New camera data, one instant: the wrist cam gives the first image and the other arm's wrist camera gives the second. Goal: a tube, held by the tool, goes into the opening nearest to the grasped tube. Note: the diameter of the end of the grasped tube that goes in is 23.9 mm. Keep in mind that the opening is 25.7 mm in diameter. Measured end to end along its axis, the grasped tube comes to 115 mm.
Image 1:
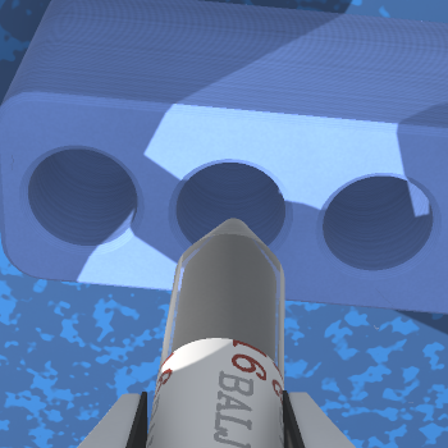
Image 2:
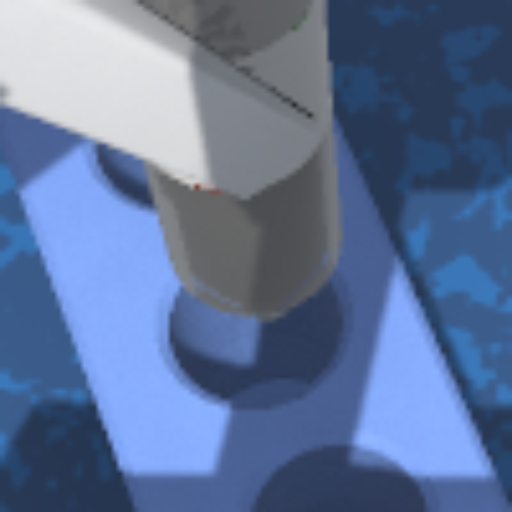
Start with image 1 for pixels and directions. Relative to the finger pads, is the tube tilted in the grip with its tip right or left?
Right

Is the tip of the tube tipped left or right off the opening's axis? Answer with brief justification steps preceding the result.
Tip at (233, 229)
50 mm back along its center line: (222, 364)
If it were straight, that would be at (229, 364)
The difference has a component of 7.1 px left
At about 5.18 px/mm, that's 7.1 / 5.18 = 1.4 mm
Its rear end leans asin(1.4 / 50) = 2° that way, so its tip points right
So: Right

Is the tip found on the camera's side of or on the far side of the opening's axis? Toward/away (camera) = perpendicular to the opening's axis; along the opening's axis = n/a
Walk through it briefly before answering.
Image 1: tip at (233, 229), opening at (230, 215)
Image 2: tip at (265, 301), opening at (254, 319)
Let g be the gap along the axis, d the offset away from image 1's camera, and s the offset to the right in image 1
s ≈ 0.9 mm
In image 1 it looks 3.1 mm out along the axis: 0.51 g + 0.86 d = 3.1
In image 2 it looks 2.1 mm across the axis (right is positive): 0.97 d - 0.23 s = 2.1
Solving: g = 2.1 mm, d = 2.4 mm
So: Far side
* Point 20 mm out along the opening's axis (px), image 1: (228, 263)
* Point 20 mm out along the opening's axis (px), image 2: (241, 256)
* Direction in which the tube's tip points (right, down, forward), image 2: [-0.05, 0.39, 0.92]
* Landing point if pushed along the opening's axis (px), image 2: (266, 308)
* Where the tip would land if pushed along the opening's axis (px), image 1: (233, 224)

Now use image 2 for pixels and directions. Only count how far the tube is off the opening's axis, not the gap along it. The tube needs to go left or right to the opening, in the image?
Left

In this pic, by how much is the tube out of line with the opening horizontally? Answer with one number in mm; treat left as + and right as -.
-2.1 mm

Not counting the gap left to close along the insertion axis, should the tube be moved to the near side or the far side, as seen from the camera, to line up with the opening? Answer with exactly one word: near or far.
near

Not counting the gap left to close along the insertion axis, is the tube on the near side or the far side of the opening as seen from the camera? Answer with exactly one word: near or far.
far
